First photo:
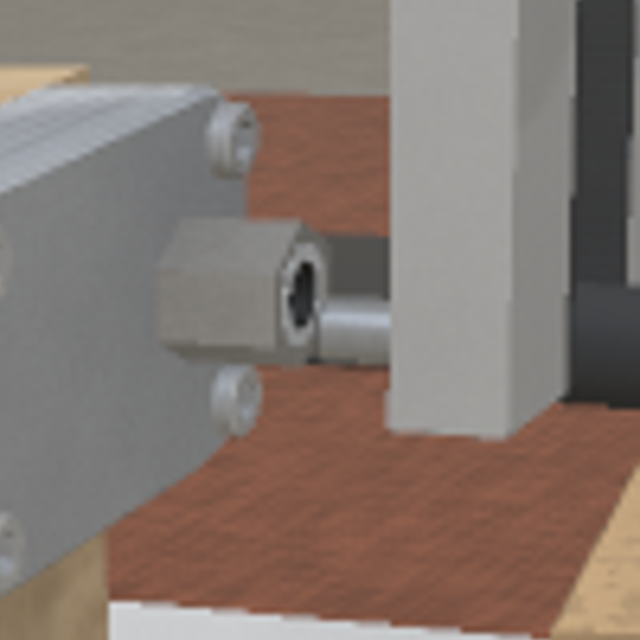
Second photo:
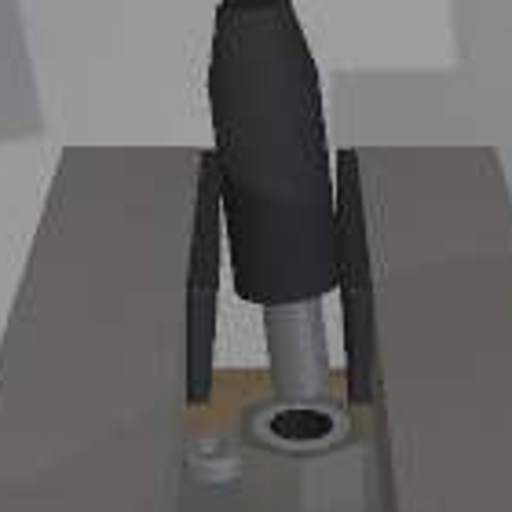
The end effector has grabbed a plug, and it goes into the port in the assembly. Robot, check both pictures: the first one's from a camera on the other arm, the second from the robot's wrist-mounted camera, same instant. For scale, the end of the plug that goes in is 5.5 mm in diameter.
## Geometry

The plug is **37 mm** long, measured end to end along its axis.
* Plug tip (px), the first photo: (318, 328)
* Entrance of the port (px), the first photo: (302, 295)
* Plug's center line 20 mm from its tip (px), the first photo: (558, 343)
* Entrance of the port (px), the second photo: (300, 424)
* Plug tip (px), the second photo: (303, 394)
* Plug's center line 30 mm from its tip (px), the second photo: (263, 82)
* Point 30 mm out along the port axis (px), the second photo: (301, 110)
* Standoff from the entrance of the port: 2 mm
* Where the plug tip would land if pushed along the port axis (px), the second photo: (303, 409)
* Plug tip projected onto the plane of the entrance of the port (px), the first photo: (301, 327)

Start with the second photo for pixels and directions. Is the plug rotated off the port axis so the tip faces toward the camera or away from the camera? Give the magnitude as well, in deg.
Toward, 2°

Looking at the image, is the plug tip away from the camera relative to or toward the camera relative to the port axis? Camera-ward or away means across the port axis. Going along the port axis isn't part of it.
Away

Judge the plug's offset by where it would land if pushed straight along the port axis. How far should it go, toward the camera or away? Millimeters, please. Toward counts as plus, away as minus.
+3 mm

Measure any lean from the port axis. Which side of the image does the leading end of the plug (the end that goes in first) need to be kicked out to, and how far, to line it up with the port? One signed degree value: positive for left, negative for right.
7°

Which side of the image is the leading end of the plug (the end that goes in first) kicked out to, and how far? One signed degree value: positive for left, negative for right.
-7°
